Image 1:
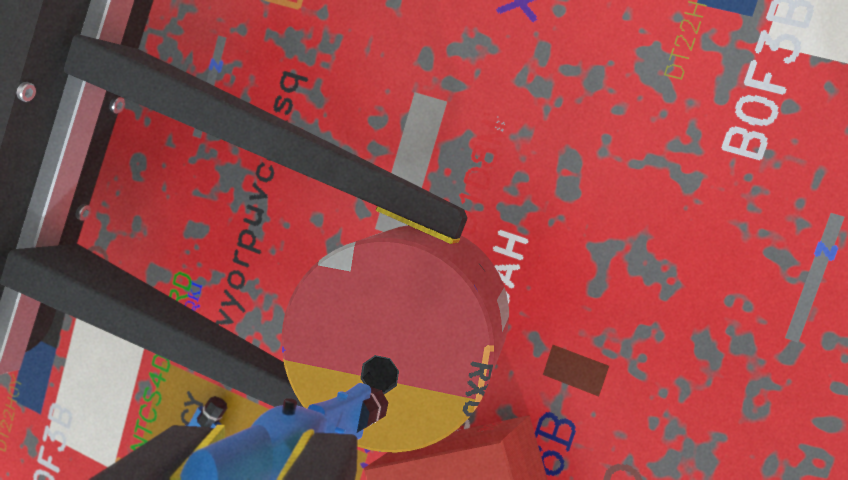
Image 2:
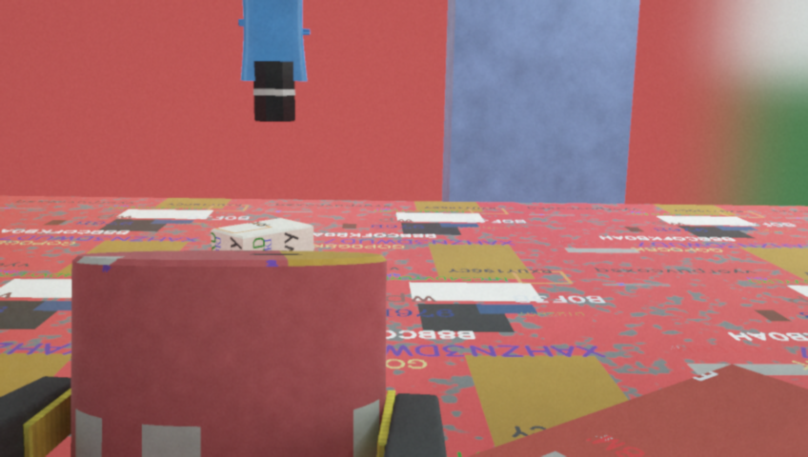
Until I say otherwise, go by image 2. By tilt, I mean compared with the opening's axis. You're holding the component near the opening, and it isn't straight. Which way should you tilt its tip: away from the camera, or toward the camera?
toward
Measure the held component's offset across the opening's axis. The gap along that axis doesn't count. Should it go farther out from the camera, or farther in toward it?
Farther in toward the camera, 3.4 mm.
